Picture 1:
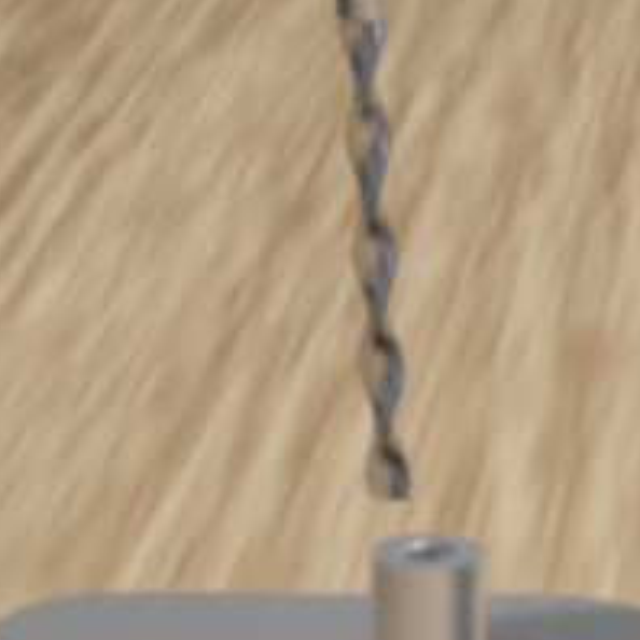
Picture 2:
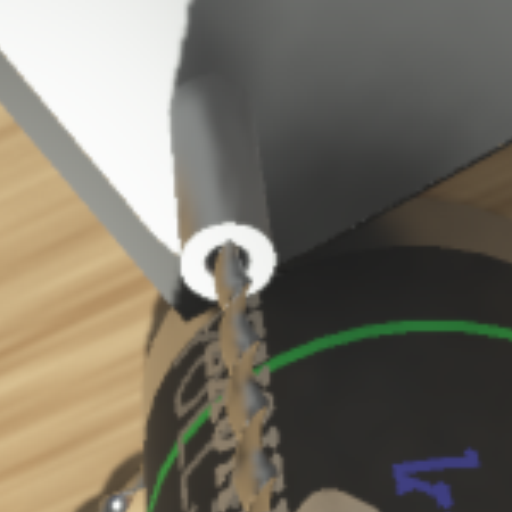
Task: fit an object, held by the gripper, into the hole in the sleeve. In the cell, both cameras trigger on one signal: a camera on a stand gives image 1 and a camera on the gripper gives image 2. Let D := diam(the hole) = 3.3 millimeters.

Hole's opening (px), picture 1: (427, 551)
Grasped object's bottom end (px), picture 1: (388, 497)
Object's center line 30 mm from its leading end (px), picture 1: (362, 55)
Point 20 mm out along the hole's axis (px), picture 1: (428, 261)
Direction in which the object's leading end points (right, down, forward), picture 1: [0.08, 0.94, 0.32]
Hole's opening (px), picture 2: (227, 262)
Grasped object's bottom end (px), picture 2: (230, 255)
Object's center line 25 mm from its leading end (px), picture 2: (253, 456)
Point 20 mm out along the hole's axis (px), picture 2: (246, 428)
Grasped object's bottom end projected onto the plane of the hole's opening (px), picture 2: (227, 231)
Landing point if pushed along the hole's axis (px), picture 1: (388, 542)
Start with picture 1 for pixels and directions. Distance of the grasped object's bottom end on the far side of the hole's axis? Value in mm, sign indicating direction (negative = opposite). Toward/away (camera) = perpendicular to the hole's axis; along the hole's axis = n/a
+1.7
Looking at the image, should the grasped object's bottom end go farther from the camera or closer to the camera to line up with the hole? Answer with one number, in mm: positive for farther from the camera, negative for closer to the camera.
-1.7
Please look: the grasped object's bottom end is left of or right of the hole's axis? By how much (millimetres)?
Left, 2.6 mm
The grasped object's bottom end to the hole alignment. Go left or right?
Right
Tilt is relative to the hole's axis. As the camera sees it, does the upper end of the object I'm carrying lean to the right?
No
